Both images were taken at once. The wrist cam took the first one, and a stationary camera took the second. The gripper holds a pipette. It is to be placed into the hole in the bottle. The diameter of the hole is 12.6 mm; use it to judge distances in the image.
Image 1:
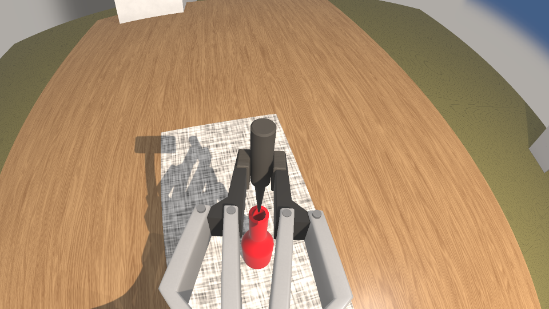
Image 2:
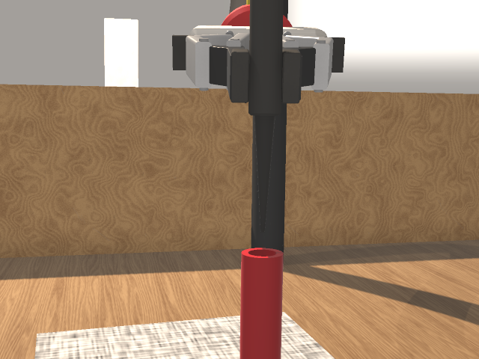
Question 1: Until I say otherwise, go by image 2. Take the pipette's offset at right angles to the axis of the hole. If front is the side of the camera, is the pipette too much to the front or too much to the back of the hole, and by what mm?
Too much to the back, 1.5 mm.

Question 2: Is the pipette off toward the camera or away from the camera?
away from the camera
